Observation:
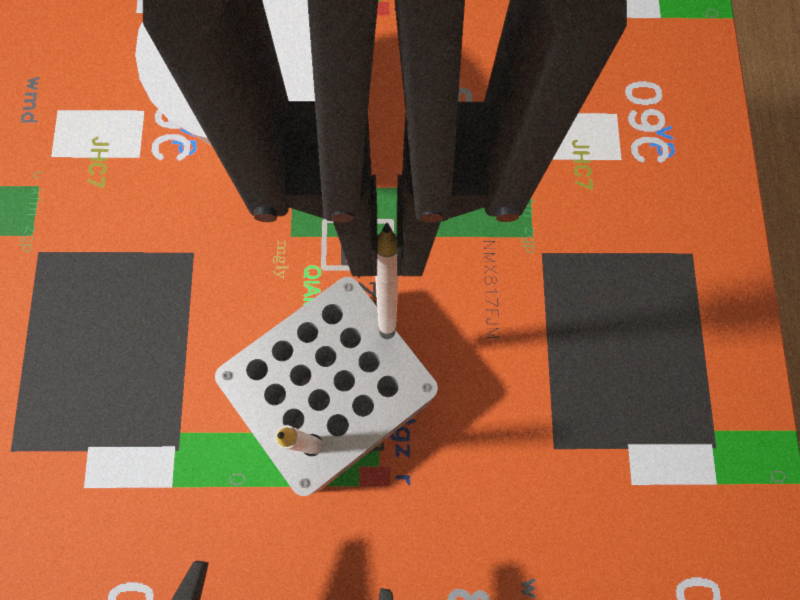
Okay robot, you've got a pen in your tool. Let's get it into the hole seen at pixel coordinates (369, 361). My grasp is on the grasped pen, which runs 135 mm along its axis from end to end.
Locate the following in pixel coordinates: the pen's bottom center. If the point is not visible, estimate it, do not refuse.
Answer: (387,331)
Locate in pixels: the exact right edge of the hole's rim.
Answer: (379,361)
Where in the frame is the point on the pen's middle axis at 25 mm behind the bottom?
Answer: (387,319)
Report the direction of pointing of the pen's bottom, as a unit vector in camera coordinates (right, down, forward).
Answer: [-0.02, 0.25, 0.97]
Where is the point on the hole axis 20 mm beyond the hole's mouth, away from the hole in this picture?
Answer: (367,354)
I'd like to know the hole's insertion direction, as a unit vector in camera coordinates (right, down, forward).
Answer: [-0.02, 0.25, 0.97]
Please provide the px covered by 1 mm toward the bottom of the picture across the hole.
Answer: 2.1
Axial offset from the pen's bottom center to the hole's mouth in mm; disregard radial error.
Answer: Unclear when looking along the axis: about 0 to 21 mm. A look from the side would help.
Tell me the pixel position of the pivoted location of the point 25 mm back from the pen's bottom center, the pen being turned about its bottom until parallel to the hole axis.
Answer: (387,319)
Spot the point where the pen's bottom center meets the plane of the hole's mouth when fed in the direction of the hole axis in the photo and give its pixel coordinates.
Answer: (387,335)
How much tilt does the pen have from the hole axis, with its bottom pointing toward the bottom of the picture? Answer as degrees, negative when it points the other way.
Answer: 0
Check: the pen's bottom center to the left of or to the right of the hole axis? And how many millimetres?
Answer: 8 mm right
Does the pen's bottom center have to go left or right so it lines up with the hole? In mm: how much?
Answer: 8 mm left
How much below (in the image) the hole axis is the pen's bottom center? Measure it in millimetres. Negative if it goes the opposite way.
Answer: -12
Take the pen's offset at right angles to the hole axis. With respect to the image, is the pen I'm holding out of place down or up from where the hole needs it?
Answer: up
